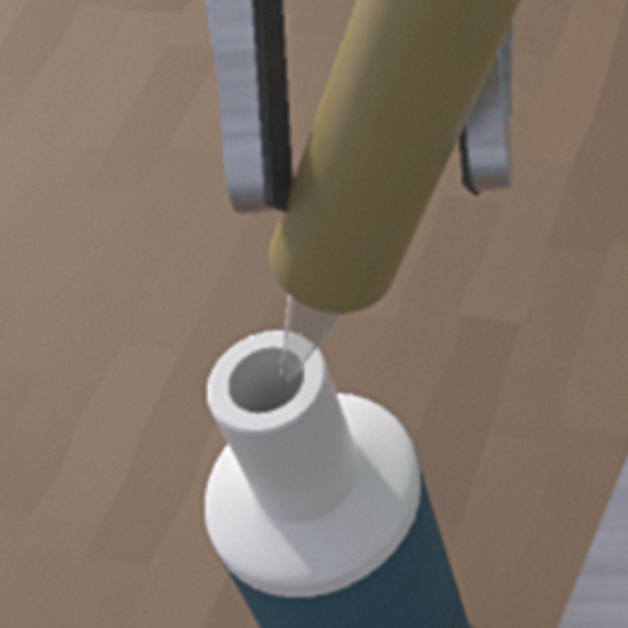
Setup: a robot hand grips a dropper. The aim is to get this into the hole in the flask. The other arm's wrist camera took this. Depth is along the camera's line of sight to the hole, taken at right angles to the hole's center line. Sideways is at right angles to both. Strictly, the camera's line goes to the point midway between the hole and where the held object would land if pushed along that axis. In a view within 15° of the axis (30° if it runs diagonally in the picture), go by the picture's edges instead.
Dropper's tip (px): (287, 373)
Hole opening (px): (266, 379)
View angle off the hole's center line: 34°
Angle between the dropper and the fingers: 61°
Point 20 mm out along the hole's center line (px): (230, 295)
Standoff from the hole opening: 2.7 mm
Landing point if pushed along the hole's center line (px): (292, 384)
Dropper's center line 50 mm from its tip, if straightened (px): (188, 131)
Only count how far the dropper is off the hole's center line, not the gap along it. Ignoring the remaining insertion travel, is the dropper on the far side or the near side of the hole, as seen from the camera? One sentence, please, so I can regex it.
It is on the near side.
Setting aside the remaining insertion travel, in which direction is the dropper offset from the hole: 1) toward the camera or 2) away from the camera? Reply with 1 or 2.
1
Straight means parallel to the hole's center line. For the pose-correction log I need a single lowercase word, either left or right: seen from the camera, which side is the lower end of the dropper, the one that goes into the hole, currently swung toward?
left
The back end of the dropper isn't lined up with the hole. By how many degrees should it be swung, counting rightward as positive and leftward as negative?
-22°
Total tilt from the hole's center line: 24°
